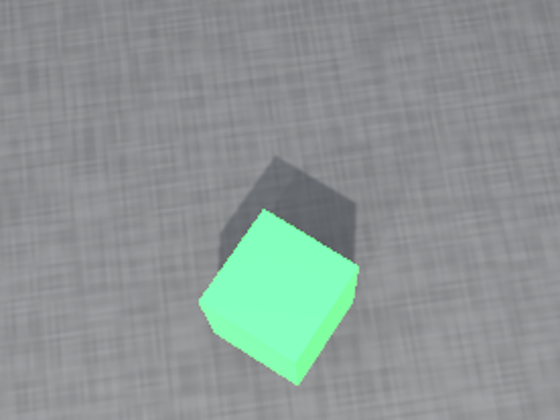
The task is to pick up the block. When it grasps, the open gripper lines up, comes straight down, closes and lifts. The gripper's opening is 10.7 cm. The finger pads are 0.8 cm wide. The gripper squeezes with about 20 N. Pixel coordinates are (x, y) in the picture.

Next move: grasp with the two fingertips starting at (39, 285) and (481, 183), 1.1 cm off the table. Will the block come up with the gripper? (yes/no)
no
